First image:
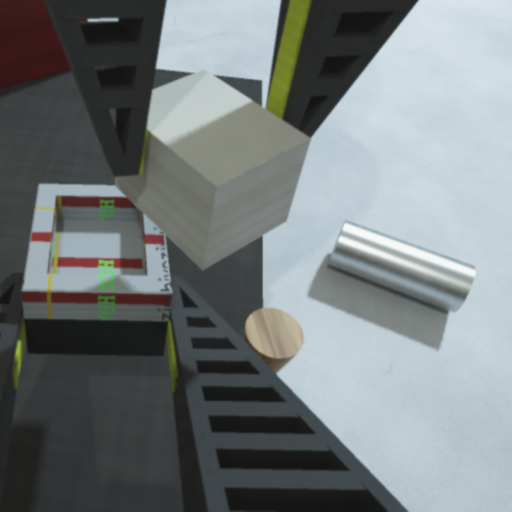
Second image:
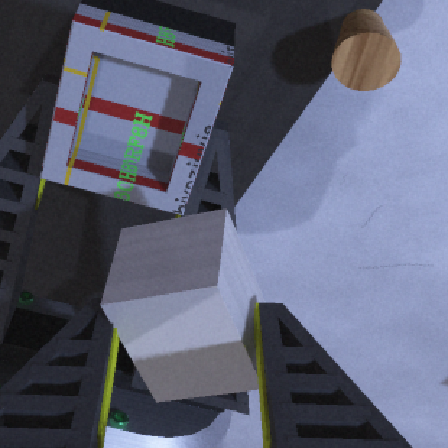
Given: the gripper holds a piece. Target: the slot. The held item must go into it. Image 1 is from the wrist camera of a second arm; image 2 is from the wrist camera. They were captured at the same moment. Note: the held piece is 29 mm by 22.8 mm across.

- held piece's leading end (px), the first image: (197, 203)
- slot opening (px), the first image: (98, 232)
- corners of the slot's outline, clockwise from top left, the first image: (55, 195), (142, 196), (147, 275), (46, 273)
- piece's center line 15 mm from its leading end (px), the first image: (205, 147)
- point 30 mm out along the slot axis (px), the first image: (100, 133)
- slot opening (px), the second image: (131, 125)
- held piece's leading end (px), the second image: (196, 269)
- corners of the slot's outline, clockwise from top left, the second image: (92, 51), (201, 81), (166, 192), (66, 166)
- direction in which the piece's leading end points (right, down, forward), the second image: [0.12, -0.60, 0.79]
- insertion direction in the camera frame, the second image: [0.07, -0.54, 0.84]
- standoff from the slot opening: 23 mm
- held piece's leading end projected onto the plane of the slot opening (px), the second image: (202, 205)
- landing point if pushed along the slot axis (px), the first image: (185, 279)
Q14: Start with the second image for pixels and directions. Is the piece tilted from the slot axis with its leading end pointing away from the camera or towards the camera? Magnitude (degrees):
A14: 5 degrees towards
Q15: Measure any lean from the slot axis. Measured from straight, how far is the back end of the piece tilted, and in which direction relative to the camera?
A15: 5°, away from the camera
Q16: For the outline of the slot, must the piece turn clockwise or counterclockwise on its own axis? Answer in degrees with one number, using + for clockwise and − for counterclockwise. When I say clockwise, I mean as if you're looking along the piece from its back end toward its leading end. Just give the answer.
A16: +35
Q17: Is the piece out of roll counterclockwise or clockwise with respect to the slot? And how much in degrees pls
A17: 35 degrees counterclockwise
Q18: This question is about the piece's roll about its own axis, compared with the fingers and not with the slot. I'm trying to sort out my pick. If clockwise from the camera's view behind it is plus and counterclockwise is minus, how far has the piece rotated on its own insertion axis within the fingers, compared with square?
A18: -21°
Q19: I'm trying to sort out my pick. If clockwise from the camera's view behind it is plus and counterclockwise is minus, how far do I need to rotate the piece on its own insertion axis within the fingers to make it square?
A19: 21°
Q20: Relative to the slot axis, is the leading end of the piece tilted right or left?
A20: right
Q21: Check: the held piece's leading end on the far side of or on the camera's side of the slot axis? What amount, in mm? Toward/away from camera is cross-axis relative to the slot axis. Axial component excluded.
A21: 18 mm to the far side
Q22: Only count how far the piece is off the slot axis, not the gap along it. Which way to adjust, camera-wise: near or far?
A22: Near.
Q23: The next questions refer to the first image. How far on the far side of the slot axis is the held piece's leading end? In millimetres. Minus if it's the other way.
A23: -14
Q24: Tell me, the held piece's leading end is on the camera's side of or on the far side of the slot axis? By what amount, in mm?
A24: 14 mm to the camera's side
